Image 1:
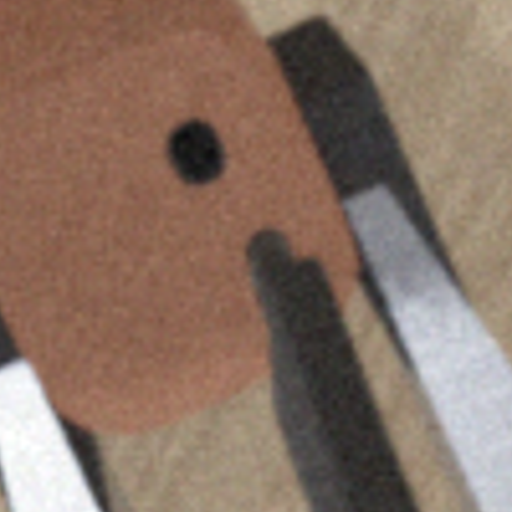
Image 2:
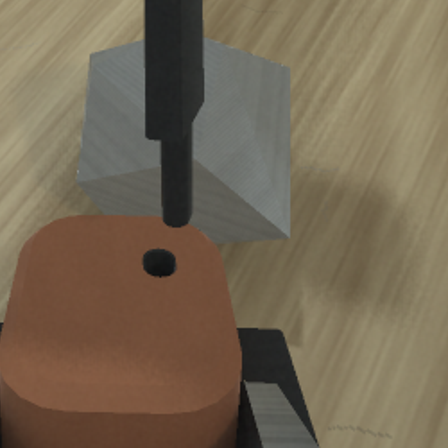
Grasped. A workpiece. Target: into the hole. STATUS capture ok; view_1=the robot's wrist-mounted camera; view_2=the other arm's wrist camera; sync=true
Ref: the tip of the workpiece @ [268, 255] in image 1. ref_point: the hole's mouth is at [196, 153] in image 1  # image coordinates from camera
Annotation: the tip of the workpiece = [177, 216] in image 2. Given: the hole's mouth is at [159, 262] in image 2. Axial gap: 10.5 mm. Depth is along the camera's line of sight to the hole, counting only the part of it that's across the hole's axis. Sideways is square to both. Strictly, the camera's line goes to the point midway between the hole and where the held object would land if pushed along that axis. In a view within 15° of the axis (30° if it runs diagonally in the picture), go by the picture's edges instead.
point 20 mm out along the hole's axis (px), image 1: [246, 261]
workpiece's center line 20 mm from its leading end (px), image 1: [317, 390]
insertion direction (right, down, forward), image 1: [-0.27, -0.21, 0.94]
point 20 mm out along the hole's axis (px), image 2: [163, 123]
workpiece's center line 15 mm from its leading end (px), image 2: [176, 100]
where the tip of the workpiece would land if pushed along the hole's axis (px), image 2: [174, 290]
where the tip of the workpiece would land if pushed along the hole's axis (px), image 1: [240, 200]
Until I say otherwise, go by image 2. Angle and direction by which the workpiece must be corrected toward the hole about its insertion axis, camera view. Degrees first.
19° counterclockwise
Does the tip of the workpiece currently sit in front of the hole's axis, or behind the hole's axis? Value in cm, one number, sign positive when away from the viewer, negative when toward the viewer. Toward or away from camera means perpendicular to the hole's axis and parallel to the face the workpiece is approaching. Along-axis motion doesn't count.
-0.5
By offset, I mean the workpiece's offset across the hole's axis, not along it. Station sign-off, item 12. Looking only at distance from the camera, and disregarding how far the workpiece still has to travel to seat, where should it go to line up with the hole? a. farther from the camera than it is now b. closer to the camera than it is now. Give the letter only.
a
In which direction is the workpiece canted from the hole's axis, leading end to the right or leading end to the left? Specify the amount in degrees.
3 deg right
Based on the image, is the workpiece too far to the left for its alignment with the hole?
No
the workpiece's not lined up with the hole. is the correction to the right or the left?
to the left
